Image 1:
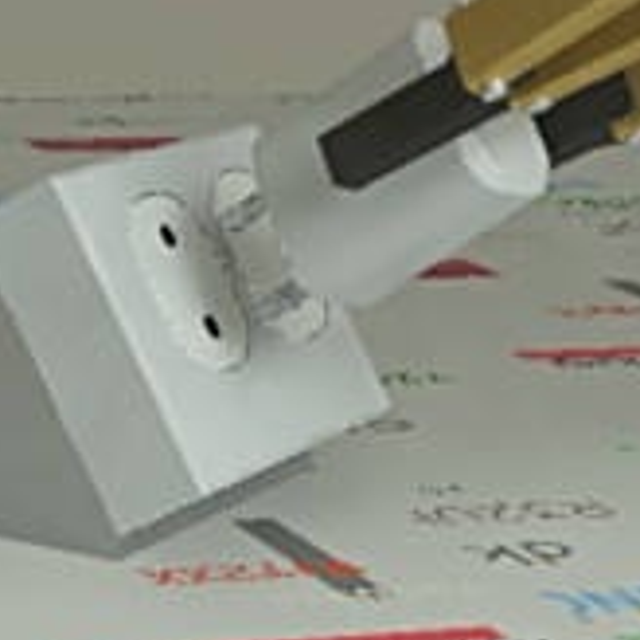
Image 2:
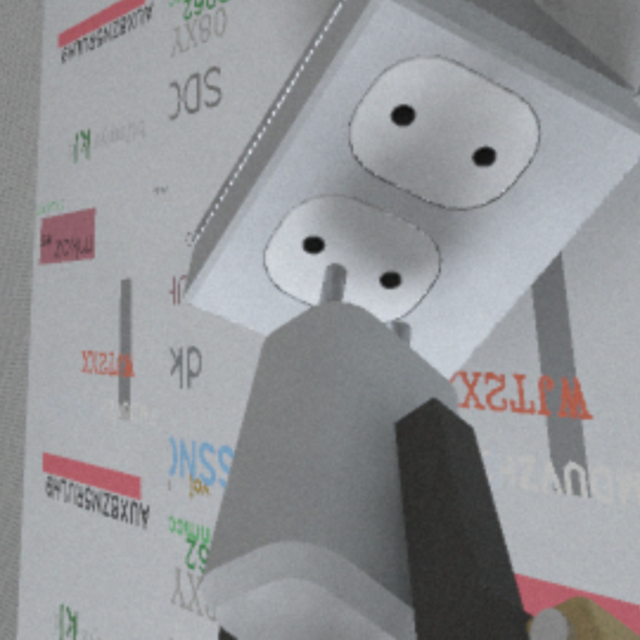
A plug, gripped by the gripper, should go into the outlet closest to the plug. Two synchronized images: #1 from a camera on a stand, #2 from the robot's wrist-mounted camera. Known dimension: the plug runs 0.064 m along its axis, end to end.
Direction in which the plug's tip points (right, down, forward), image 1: [-0.63, 0.46, 0.62]
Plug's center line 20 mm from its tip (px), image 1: [318, 219]
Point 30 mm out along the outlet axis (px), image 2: [358, 371]
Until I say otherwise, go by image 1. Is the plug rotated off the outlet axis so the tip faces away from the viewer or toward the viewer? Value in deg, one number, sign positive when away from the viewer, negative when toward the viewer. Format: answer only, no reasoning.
+6
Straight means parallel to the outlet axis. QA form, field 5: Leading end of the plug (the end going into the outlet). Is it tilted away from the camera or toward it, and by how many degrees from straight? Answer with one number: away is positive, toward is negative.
6°
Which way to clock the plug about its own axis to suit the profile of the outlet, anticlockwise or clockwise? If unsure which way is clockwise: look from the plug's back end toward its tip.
Anticlockwise
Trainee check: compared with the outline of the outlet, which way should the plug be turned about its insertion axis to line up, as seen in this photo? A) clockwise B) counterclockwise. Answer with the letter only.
B
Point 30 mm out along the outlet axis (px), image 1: [317, 214]
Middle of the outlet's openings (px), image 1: [189, 281]
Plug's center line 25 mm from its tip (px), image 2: [356, 402]
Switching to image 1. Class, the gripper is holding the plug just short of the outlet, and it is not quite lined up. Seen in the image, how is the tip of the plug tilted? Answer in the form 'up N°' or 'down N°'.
down 6°
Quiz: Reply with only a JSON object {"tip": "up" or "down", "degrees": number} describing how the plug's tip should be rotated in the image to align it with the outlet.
{"tip": "up", "degrees": 6}
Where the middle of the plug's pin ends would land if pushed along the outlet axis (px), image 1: [198, 294]
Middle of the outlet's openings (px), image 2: [352, 262]
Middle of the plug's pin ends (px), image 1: [242, 270]
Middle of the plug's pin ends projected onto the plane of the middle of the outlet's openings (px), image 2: [366, 264]
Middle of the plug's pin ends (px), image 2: [368, 298]
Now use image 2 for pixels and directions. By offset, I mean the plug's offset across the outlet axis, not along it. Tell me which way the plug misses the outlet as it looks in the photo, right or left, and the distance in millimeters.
Right, 2.9 millimeters
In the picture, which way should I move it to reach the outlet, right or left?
left
